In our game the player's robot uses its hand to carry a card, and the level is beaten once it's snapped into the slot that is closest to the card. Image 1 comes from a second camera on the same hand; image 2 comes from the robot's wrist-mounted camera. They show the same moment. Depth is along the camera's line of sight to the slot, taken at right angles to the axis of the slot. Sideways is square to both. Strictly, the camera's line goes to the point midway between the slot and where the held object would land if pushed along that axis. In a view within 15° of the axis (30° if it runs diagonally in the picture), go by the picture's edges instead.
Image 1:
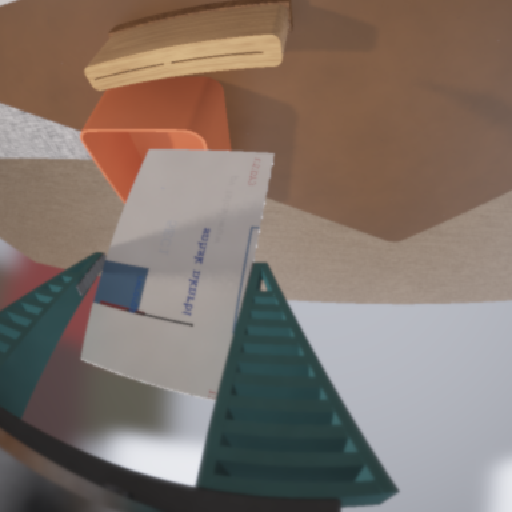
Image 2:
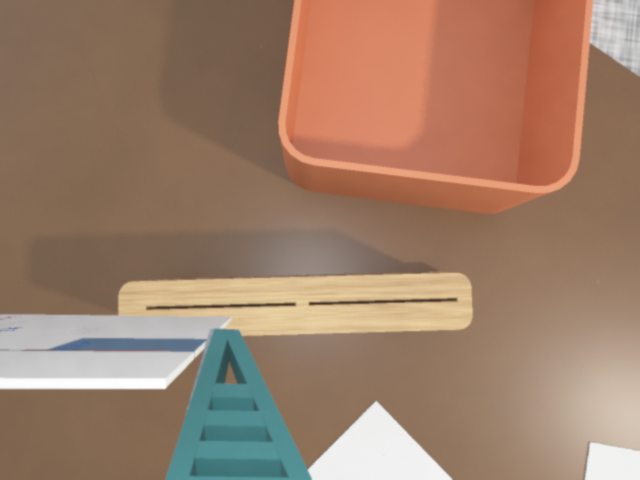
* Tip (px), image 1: x=207, y=150
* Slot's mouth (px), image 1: x=214, y=56
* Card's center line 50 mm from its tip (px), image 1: x=169, y=272
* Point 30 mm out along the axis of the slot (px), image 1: x=199, y=90
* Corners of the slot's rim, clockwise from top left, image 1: x=172, y=61, x=260, y=51, x=261, y=53, x=173, y=63
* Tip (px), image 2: x=119, y=317
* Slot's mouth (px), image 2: x=220, y=306
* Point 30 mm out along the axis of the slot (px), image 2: x=205, y=309
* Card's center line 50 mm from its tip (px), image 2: x=32, y=340
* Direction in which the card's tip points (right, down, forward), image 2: [-0.08, 0.06, 0.99]
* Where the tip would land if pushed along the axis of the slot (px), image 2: x=182, y=306
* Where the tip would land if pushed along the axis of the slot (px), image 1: x=238, y=54
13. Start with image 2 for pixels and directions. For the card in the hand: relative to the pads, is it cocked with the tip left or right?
Left
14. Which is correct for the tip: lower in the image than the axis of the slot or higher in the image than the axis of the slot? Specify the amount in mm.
0 mm
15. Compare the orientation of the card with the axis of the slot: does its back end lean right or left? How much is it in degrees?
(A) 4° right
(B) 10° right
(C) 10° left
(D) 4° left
A
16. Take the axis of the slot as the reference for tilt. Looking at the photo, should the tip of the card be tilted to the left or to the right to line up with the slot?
To the right.
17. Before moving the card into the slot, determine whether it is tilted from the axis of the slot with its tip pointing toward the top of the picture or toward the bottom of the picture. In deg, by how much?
Up, 1°
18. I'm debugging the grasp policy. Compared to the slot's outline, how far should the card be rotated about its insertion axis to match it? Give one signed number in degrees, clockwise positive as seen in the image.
-2°
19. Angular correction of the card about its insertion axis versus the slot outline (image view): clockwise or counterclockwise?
counterclockwise
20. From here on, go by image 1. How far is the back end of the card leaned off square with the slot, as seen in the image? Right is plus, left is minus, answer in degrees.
-3°
